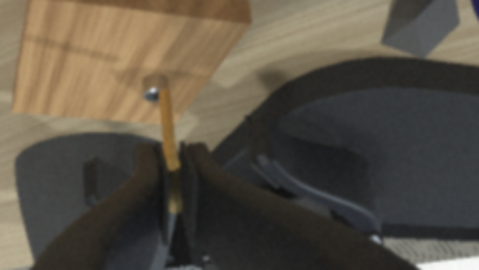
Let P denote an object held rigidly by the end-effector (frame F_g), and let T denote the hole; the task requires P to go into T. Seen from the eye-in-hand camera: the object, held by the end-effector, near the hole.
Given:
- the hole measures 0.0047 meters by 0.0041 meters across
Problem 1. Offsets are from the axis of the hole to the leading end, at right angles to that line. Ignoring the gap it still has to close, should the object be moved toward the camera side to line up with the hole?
No
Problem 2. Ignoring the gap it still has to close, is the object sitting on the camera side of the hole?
Yes
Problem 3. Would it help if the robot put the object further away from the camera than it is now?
Yes
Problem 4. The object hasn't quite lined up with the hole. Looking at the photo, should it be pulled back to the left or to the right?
It should be pulled back to the left.
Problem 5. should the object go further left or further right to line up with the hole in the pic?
further left
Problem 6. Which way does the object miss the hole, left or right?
right
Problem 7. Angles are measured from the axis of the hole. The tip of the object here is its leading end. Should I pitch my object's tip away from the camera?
No.
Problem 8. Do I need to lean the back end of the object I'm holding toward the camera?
No.
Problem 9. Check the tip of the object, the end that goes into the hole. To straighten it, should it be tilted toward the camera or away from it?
Toward the camera
